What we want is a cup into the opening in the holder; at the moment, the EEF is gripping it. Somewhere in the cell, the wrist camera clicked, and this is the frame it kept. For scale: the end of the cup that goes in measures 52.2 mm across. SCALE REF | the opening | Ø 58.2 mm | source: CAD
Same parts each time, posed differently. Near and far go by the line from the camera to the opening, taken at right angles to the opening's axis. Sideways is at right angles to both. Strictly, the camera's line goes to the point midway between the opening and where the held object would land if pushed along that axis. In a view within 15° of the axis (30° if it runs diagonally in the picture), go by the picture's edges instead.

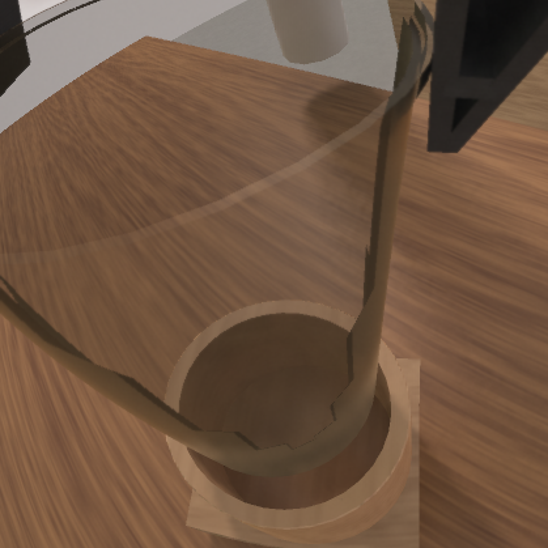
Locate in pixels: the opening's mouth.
(280, 402)

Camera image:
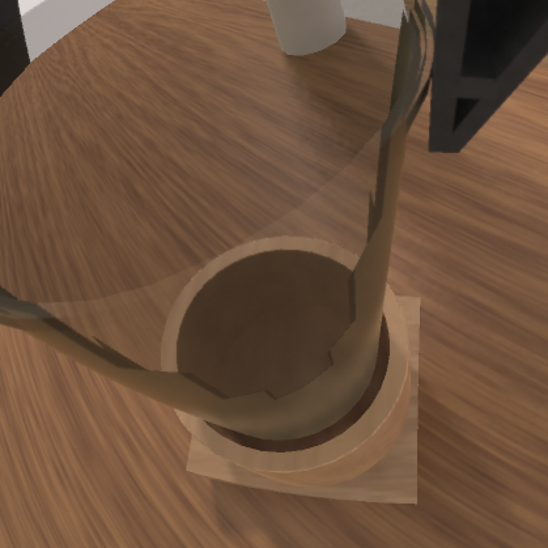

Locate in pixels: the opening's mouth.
(277, 342)

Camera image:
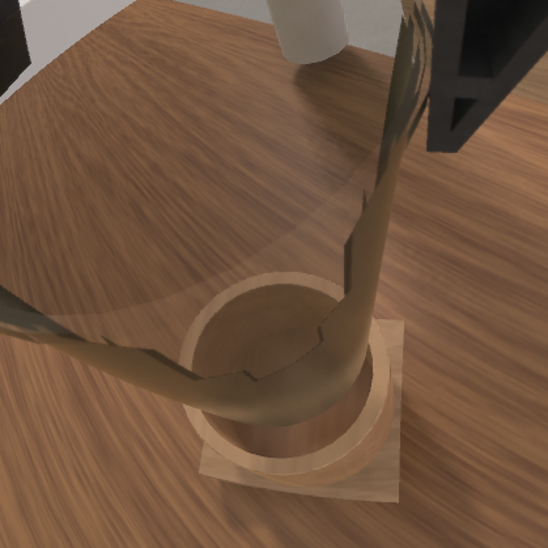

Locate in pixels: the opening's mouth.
(278, 365)
